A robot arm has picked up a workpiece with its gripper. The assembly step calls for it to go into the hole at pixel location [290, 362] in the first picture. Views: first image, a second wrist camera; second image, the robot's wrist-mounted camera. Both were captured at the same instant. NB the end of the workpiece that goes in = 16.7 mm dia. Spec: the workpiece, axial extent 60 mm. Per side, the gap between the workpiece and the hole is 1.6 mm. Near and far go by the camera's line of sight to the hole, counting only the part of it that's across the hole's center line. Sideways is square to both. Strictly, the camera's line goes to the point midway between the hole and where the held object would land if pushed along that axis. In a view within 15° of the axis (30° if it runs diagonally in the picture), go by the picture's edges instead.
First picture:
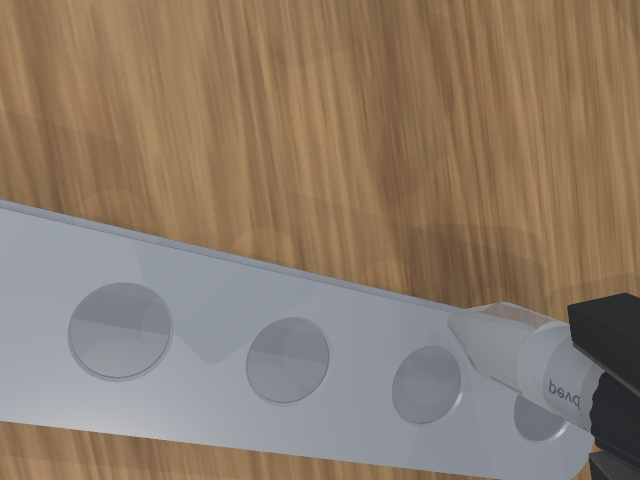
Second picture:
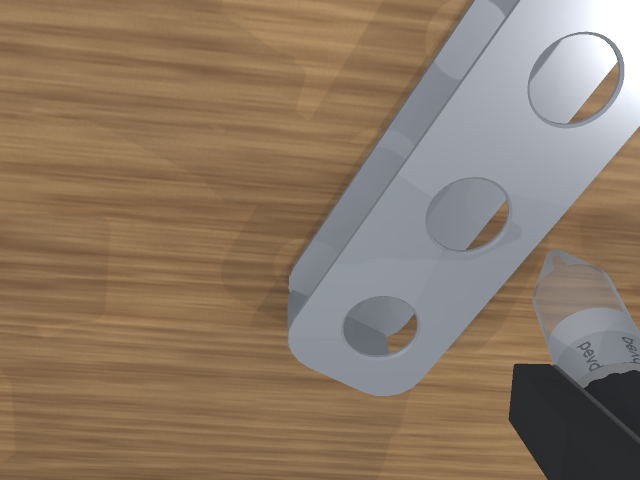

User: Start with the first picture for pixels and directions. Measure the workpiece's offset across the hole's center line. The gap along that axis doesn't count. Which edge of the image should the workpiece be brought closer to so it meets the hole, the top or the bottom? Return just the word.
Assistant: bottom
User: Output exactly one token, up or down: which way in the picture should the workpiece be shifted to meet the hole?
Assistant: down
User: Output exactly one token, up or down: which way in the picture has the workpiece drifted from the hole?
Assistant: up
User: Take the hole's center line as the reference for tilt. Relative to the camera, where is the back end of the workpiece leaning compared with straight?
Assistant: Away from the camera
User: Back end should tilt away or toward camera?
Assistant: toward
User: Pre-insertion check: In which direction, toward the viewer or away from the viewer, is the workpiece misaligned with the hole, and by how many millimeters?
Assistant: Away from the viewer, 27.1 mm
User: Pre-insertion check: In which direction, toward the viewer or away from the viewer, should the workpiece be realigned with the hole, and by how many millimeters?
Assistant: Toward the viewer, 27.1 mm
